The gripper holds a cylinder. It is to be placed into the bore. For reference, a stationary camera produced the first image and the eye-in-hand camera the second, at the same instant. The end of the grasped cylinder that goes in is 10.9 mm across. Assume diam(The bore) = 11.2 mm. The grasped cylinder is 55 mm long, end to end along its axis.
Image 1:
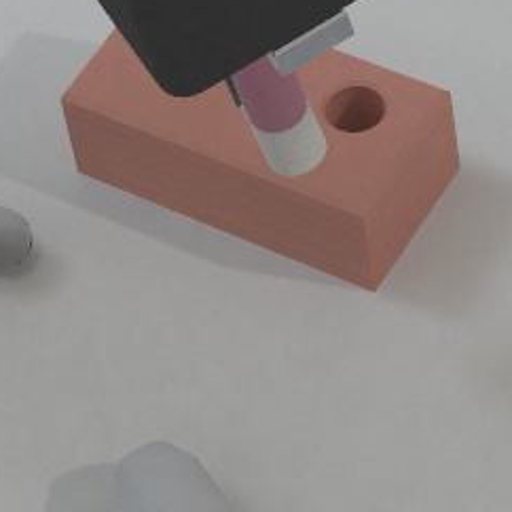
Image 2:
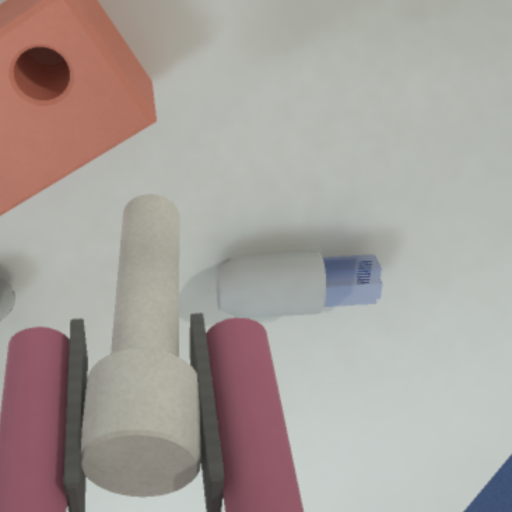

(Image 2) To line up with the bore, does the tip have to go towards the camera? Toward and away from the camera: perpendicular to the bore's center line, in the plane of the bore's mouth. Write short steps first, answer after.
Image 2: tip at (151, 216), bore at (41, 75)
Image 1: tip at (296, 151), bore at (354, 106)
Let g be the gap along the axis, d the offset away from image 2's camera, and s the offset to the right in image 2
s ≈ 22.3 mm
In image 2 it looks 21.1 mm out along the axis: 0.37 g + 0.91 d - 0.17 s = 21.1
In image 1 it looks -6.4 mm out along the axis: 0.65 g - 0.22 d - 0.72 s = -6.4
Solving: g = 21.2 mm, d = 18.7 mm
So: Yes

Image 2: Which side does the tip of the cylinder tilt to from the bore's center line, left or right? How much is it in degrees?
3 degrees right

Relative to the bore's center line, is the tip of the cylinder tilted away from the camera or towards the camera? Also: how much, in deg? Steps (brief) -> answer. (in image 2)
If it were straight, the cylinder would be seen about 31° from end-on
It's seen about 40° from end-on
Its tail end leans 40 - 31 = 9° away from the camera, so its tip points towards the camera
So: 9 degrees towards
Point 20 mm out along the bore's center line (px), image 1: (343, 35)
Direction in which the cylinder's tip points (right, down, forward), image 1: [0.36, 0.69, 0.63]
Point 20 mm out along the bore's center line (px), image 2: (33, 117)
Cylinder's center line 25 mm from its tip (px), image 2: (146, 312)
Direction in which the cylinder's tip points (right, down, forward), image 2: [0.03, -0.70, 0.72]
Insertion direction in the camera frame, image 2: [-0.04, -0.57, 0.82]
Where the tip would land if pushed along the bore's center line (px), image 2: (146, 164)
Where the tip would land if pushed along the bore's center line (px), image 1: (310, 226)
